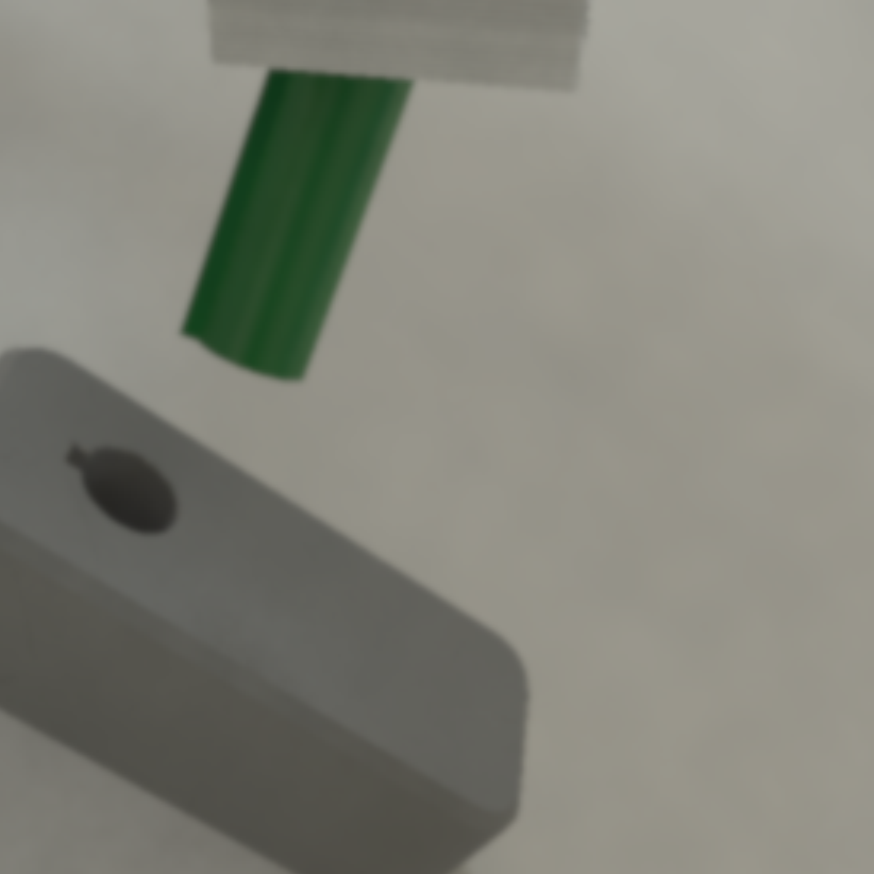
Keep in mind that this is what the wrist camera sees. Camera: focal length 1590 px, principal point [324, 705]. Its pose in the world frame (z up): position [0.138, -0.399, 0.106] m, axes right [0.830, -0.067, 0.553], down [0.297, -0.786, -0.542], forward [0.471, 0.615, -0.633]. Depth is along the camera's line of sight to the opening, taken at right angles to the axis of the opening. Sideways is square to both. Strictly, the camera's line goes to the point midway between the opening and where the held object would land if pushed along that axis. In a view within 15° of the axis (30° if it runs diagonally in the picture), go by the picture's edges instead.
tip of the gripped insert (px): [251, 357]
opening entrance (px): [131, 489]
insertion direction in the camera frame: [-0.55, 0.54, 0.63]
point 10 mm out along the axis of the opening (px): [200, 398]
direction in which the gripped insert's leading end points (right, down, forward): [-0.35, 0.85, 0.40]
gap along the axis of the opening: 14.5 mm
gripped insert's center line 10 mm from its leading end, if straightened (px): [334, 250]
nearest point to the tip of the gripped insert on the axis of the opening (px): [234, 353]
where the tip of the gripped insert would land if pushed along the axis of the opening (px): [147, 492]

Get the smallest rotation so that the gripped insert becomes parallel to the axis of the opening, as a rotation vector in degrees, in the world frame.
[24, 9, 0]

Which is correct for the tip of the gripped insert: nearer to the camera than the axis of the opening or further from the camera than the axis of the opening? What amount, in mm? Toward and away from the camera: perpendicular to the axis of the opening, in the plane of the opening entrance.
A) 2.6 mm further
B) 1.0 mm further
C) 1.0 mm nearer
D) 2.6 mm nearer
B

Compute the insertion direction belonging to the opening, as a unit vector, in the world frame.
[0.00, 0.00, -1.00]

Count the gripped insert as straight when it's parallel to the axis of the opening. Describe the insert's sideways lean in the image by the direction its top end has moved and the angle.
Left, 17°

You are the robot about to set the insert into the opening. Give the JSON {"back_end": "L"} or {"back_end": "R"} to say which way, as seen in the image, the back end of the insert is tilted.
{"back_end": "L"}

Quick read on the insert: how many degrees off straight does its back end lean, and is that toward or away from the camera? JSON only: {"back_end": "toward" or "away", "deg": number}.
{"back_end": "away", "deg": 18}

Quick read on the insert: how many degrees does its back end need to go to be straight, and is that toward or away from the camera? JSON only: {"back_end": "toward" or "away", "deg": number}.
{"back_end": "toward", "deg": 18}

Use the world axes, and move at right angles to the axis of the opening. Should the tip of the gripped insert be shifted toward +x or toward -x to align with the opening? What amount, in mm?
-x, 1.4 mm

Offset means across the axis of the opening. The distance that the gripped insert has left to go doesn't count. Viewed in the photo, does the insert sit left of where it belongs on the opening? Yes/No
No

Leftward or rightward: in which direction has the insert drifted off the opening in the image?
Rightward
